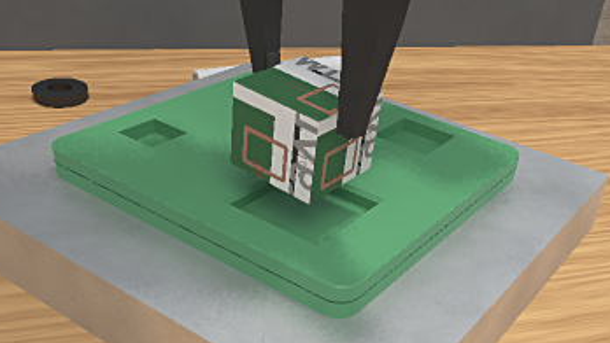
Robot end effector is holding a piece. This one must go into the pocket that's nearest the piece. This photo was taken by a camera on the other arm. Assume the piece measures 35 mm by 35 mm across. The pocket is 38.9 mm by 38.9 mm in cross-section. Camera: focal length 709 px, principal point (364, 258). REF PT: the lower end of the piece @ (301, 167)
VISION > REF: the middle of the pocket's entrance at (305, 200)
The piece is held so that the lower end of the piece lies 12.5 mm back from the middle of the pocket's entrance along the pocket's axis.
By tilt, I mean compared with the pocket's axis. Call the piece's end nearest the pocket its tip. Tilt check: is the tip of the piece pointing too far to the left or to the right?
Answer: left
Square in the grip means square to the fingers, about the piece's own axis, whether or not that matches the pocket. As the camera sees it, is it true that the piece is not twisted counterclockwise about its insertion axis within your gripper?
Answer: No
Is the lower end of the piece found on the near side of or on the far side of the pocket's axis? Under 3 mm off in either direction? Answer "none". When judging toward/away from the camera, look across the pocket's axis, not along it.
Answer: none
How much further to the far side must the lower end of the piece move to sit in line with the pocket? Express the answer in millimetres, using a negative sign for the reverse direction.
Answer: -1.4
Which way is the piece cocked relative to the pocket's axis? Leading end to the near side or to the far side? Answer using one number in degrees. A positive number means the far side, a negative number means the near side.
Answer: 3
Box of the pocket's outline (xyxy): [228, 164, 379, 241]
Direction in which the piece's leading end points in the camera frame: [-0.15, 0.78, 0.60]
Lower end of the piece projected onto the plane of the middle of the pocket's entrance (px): (299, 197)
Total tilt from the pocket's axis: 4°
